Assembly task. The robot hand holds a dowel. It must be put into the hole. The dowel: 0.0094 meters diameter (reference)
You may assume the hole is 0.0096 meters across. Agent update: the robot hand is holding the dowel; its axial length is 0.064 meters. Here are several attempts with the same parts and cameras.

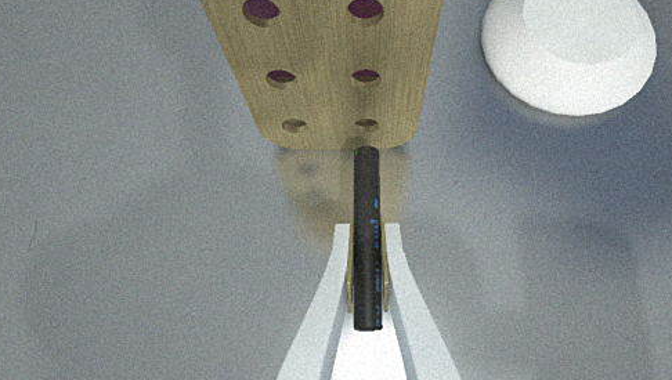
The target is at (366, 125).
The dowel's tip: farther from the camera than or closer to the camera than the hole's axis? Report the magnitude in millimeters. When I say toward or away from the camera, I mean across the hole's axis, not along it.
0.0 mm
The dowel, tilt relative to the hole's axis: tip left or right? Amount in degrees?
0 degrees
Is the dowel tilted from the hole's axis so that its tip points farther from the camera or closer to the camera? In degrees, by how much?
0 degrees
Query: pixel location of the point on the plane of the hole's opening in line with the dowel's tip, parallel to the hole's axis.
(366, 125)

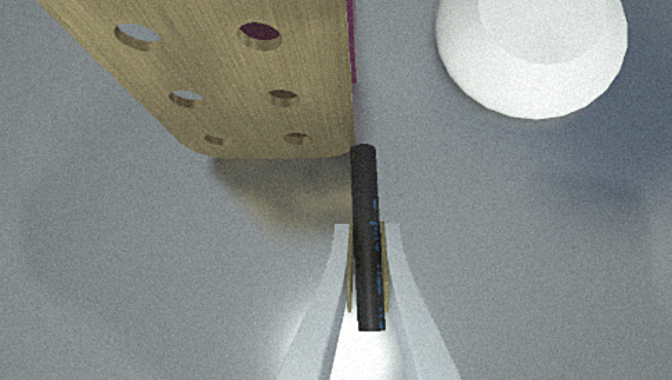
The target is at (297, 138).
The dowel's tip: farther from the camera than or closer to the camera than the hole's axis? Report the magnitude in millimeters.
6.1 mm farther
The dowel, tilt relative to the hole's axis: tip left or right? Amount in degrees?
2 degrees left
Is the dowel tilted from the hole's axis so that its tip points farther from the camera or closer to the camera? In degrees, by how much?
0 degrees
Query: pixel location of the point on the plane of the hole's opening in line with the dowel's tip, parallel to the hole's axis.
(362, 147)

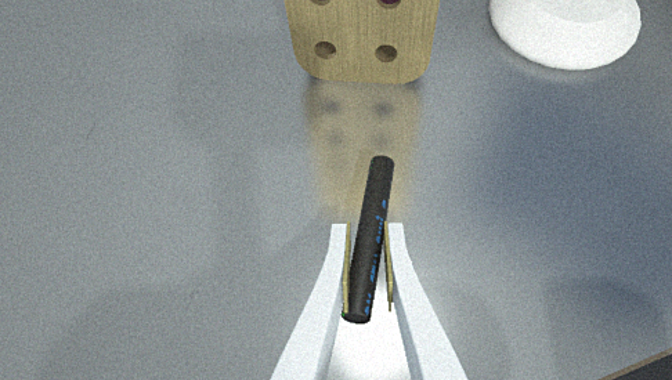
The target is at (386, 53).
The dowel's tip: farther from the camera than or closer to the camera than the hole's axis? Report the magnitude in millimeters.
0.1 mm closer
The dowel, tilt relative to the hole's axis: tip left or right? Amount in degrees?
5 degrees right
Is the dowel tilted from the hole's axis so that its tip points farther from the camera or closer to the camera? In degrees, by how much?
8 degrees farther
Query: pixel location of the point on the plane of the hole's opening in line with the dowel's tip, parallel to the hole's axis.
(389, 53)

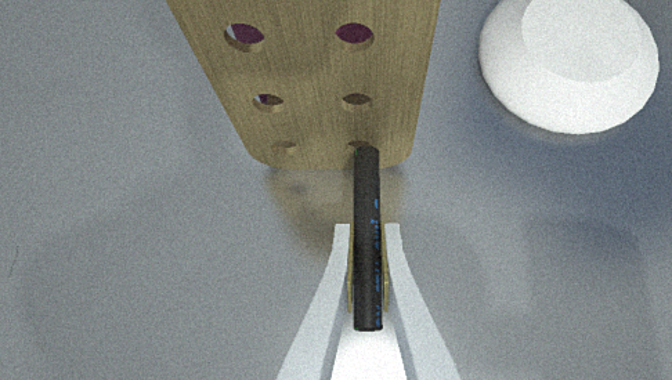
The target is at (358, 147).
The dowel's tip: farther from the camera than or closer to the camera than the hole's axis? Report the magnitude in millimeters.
2.8 mm farther
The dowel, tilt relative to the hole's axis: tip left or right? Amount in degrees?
0 degrees
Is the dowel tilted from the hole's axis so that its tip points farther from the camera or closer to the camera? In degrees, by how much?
0 degrees
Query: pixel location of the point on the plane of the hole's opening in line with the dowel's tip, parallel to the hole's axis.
(366, 151)

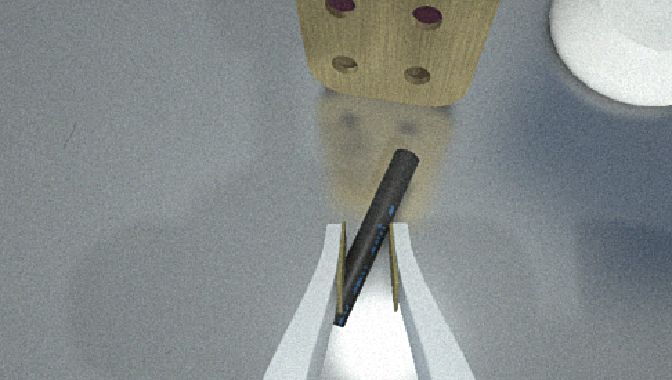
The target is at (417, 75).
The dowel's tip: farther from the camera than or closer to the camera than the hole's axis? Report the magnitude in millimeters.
6.4 mm farther
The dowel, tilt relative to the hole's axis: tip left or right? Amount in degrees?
15 degrees right
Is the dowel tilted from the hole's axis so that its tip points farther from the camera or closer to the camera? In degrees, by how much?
6 degrees closer
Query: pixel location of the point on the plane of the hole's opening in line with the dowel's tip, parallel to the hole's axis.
(418, 87)

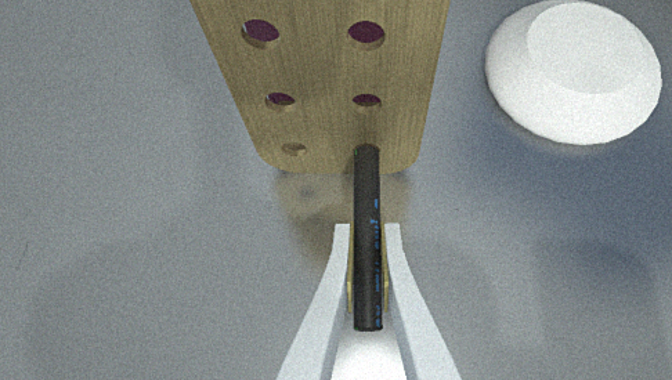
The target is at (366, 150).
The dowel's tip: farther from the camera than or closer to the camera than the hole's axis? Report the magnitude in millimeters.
0.1 mm closer
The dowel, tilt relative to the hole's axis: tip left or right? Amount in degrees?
1 degree left
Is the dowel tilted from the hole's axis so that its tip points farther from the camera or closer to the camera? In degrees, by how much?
3 degrees closer
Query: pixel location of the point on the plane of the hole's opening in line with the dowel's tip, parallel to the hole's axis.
(366, 150)
